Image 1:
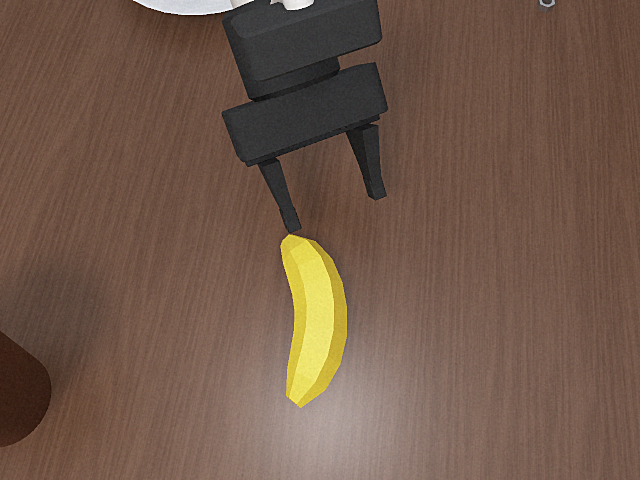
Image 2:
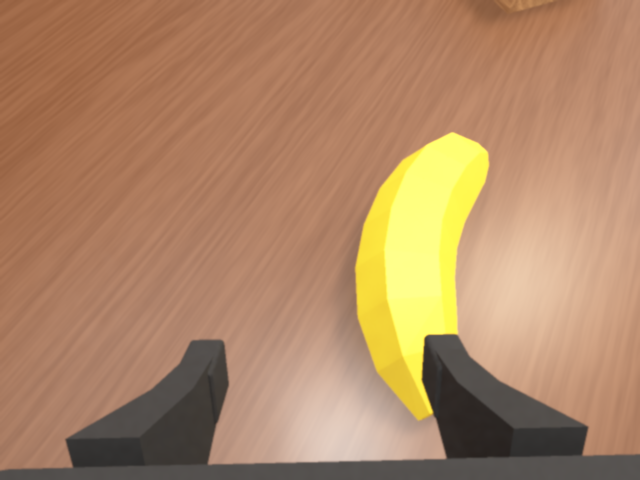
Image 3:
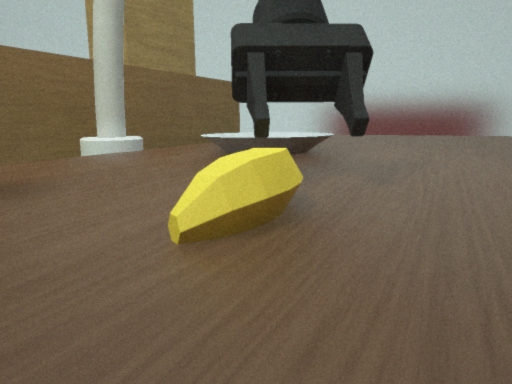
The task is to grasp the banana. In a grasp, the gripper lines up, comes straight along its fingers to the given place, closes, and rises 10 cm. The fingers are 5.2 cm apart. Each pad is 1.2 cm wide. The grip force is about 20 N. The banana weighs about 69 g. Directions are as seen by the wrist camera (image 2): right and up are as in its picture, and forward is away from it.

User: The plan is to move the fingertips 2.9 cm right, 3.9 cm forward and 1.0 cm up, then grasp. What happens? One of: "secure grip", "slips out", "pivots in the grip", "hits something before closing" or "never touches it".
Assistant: secure grip

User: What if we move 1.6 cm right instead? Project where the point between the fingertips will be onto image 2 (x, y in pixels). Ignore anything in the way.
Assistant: (383, 360)

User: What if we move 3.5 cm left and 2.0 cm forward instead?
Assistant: (210, 343)

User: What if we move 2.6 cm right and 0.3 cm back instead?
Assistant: (423, 363)
